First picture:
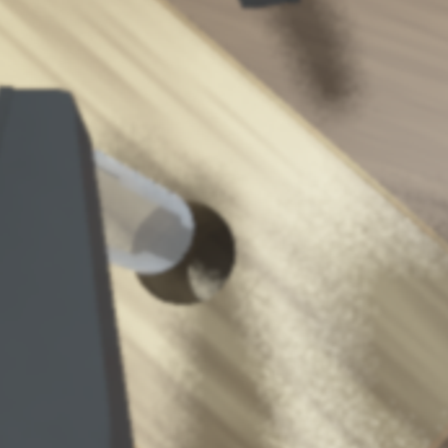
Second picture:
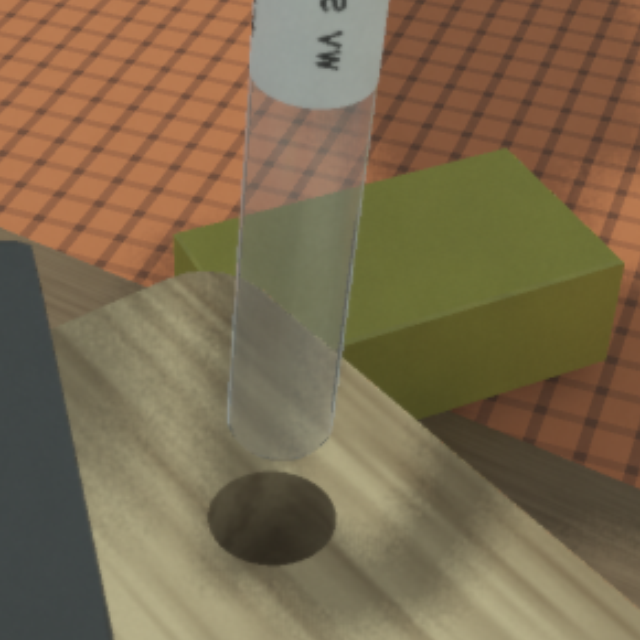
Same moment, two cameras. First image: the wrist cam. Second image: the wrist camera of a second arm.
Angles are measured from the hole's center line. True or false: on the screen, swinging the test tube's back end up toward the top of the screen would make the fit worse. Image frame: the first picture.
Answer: True
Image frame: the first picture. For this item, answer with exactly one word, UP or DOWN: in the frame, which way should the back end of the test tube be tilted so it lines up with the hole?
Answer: DOWN
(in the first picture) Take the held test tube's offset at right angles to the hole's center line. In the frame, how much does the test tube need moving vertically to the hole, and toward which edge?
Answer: 2 mm, toward the bottom edge
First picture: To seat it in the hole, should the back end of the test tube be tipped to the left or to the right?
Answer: right
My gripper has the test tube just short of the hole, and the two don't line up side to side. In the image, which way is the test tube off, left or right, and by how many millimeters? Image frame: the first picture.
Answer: Left, 1 mm
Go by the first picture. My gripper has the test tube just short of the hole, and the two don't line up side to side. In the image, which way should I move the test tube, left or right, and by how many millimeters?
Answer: Right, 1 mm
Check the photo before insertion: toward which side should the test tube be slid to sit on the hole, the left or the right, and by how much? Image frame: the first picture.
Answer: The right, 1 mm
